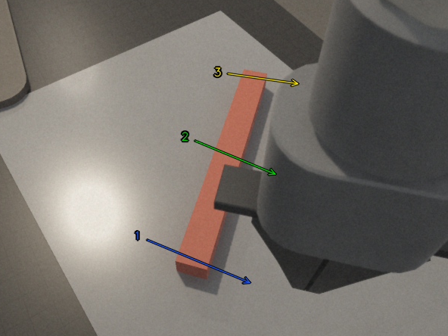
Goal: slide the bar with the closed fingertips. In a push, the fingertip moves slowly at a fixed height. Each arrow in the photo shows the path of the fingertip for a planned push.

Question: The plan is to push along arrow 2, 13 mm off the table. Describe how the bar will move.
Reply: It slides, and turns clockwise by about 25° (seen from above).
